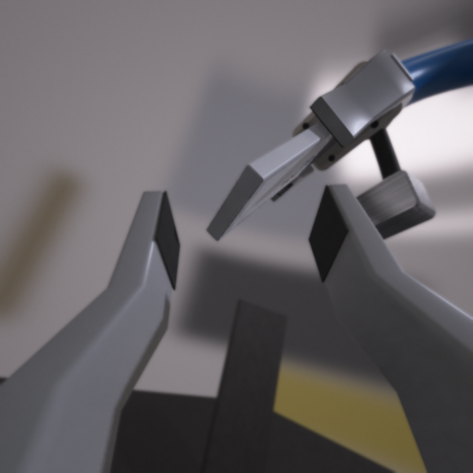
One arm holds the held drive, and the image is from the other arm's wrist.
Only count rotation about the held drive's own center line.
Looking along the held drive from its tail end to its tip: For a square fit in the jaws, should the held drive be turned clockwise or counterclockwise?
Counterclockwise

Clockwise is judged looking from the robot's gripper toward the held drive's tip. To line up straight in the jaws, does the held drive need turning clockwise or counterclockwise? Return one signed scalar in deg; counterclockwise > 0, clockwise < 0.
8
